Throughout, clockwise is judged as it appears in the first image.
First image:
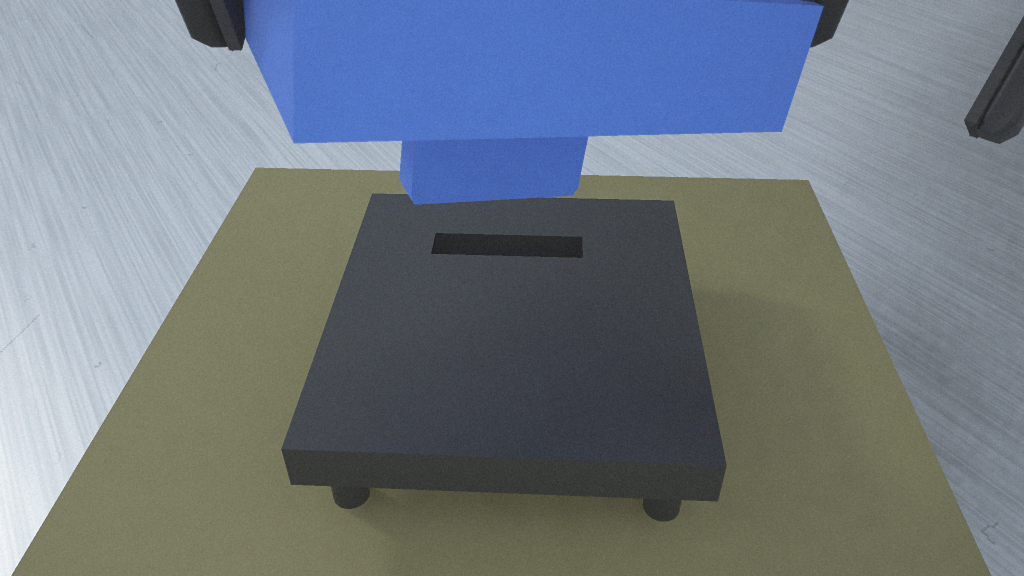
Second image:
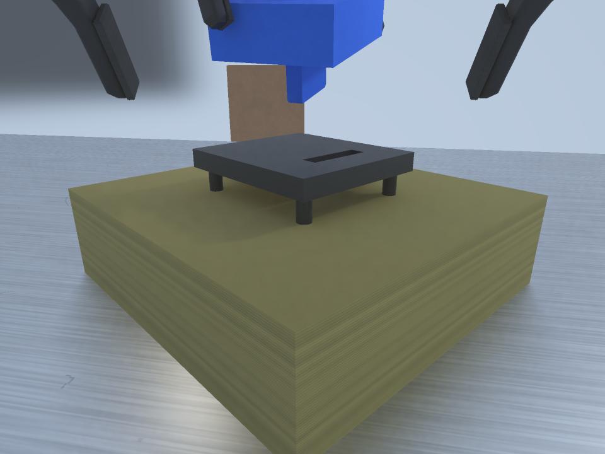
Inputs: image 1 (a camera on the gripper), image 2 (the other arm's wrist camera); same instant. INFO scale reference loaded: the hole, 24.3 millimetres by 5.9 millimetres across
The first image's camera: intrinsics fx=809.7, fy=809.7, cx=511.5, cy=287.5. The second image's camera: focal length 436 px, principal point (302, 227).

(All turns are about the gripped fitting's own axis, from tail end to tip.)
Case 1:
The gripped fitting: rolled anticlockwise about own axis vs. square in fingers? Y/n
Yes
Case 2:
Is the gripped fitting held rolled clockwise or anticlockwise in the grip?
Anticlockwise
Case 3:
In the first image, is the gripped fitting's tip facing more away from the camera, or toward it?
Away
